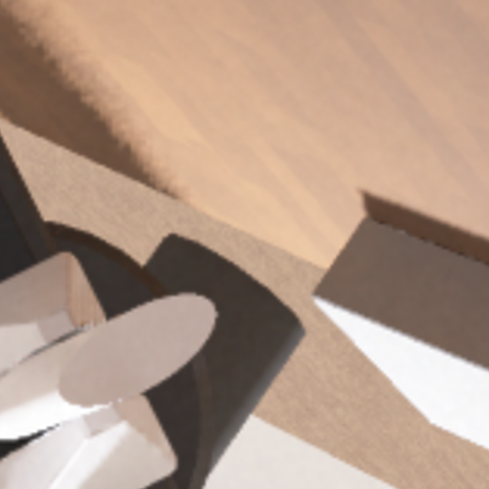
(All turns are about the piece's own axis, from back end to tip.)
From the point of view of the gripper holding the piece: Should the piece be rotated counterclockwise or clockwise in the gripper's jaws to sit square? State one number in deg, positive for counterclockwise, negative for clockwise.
3
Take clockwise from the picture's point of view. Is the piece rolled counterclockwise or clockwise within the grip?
counterclockwise
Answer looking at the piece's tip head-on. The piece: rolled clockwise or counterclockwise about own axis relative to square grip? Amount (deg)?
counterclockwise, 3°
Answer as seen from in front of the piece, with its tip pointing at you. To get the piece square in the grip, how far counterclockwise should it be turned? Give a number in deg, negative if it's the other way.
-3
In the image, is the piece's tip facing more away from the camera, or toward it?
toward
